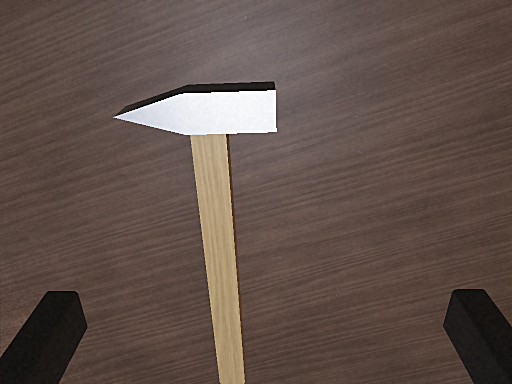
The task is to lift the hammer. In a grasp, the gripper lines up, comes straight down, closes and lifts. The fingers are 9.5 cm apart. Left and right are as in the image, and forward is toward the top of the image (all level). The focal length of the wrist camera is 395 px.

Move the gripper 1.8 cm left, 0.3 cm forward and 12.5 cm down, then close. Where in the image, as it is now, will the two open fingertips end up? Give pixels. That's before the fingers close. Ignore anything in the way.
(142, 138) and (317, 136)

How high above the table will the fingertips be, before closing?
2.2 cm

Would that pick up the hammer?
No

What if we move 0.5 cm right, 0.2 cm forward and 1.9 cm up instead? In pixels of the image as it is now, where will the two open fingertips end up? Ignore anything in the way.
(71, 366) and (508, 365)
